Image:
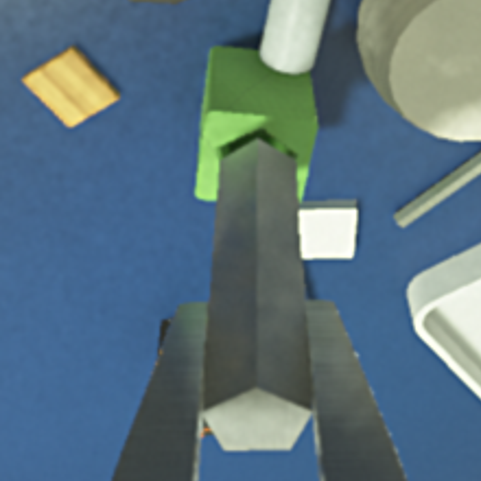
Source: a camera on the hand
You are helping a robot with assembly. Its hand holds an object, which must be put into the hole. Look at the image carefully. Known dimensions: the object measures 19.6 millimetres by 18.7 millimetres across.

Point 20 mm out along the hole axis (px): (256, 215)

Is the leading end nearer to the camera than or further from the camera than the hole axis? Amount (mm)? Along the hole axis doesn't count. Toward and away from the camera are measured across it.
Nearer, 3.6 mm

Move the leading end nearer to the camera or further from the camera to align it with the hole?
Further
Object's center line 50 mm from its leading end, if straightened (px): (263, 336)
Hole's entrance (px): (255, 161)

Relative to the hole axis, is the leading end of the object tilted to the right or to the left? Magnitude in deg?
Right, 1°

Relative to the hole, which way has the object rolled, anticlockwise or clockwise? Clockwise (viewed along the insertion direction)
Anticlockwise

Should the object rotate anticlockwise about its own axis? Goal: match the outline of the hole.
No
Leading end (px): (257, 170)
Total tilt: 1°
